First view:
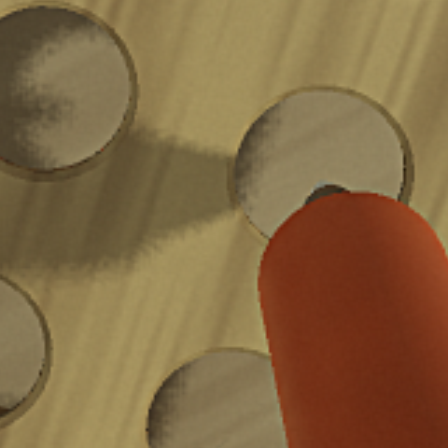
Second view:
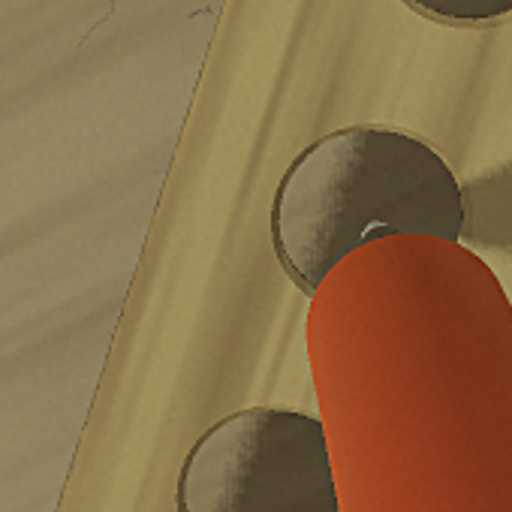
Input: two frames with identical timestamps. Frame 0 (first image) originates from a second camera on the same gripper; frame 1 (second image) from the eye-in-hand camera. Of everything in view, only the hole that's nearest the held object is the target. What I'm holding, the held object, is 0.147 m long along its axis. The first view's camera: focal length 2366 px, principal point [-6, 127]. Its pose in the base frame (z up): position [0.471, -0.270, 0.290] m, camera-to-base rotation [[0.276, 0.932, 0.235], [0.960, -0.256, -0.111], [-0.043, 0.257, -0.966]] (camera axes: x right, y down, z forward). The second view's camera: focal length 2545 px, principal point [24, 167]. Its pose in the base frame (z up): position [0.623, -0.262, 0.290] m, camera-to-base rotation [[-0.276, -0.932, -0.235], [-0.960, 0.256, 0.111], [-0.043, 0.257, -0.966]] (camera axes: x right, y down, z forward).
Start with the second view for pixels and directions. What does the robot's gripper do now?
It's lined up and straight, so slide it straight in.
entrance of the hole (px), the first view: [320, 175]
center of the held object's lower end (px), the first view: [323, 188]
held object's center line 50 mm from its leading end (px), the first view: [374, 347]
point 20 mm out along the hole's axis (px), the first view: [337, 230]
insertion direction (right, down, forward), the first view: [0.04, -0.26, 0.97]
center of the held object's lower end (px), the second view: [375, 229]
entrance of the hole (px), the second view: [371, 221]
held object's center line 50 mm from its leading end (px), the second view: [431, 401]
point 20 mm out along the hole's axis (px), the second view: [390, 279]
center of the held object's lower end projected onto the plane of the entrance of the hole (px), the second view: [372, 218]
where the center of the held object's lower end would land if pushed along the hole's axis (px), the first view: [319, 177]
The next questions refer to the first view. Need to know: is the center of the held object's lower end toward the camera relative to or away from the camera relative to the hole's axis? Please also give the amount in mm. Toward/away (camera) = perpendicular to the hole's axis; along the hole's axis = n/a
0 mm
